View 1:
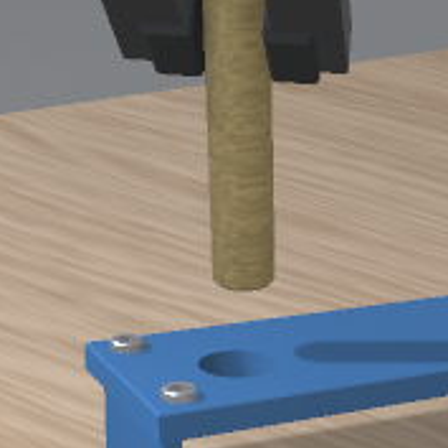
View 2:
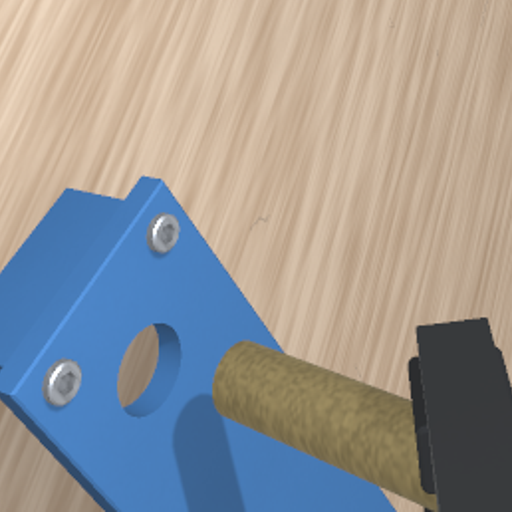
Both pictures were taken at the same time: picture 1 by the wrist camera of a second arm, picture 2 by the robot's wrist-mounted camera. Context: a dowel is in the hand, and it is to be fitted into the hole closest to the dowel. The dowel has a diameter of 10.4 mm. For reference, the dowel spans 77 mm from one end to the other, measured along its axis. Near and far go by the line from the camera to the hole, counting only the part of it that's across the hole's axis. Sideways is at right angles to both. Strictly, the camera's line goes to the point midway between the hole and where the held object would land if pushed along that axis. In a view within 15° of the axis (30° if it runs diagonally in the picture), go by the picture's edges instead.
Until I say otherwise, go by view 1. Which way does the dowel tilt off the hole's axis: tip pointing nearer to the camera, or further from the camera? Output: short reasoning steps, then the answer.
If it were straight, the dowel would be seen about 72° from end-on
It's seen about 67° from end-on
Its back end leans 72 - 67 = 5° nearer to the camera, so its tip points further from the camera
Answer: further
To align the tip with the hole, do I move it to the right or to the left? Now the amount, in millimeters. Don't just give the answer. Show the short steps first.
Tip at (244, 280), hole at (237, 363)
Gap along the axis ≈ 13.3 mm
Pushed straight in, it lands at (244, 354)
Its miss has a component of 6.9 px to the right
Scale that way ≈ 6.0 px/mm
Offset = 6.9 / 6.0 = 1.2 mm
Answer: left, 1.2 mm
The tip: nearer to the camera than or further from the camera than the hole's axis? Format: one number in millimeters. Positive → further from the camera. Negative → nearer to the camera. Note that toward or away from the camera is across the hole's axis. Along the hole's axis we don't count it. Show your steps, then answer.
View 1: tip at (244, 280), hole at (237, 363)
View 2: tip at (235, 377), hole at (150, 369)
Let g be the gap along the axis, d the offset away from view 1's camera, and s the offset to the right in view 1
s ≈ 1.1 mm
In view 1 it looks 14.0 mm out along the axis: 0.93 g + 0.36 d = 14.0
In view 2 it looks -2.6 mm across the axis (down is positive): -0.73 d + 0.68 s = -2.6
Solving: g = 13.3 mm, d = 4.6 mm
Answer: 4.6
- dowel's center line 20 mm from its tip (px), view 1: (241, 169)
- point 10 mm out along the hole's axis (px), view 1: (237, 308)
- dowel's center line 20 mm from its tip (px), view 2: (334, 417)
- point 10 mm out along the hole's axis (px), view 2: (197, 385)
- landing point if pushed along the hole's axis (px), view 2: (173, 356)
